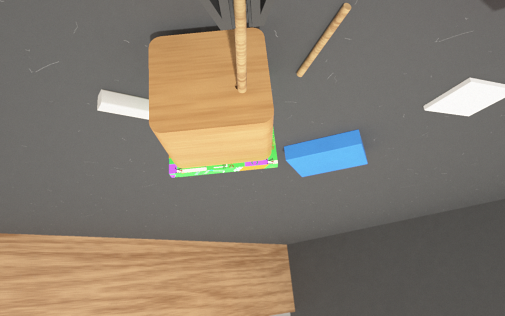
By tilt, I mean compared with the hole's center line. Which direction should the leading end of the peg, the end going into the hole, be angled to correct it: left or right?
right
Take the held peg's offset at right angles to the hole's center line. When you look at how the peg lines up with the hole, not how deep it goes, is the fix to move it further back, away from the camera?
Yes
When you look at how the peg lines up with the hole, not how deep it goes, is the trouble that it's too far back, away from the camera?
No
